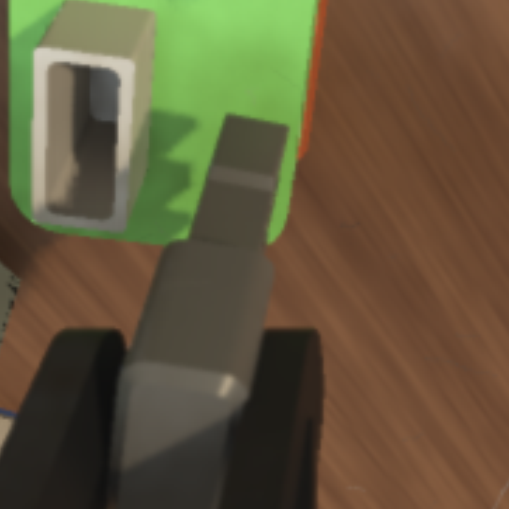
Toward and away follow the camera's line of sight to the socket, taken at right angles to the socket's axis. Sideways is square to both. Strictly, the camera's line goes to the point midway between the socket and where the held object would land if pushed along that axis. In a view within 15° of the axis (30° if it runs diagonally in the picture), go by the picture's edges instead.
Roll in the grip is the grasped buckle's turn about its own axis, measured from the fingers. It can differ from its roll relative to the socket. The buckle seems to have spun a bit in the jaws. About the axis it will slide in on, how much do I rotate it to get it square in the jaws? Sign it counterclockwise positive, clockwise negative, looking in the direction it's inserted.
14°
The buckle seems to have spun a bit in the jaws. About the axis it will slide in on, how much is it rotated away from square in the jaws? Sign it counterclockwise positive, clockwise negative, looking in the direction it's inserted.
-14°
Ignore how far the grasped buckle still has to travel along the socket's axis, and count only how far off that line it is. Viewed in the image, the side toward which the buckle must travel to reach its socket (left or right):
Left
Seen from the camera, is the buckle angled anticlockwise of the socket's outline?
No
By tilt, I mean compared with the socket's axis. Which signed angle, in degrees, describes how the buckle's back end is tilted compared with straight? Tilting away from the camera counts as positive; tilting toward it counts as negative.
+8°
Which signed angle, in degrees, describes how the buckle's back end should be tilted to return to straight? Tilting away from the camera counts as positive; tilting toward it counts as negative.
-8°
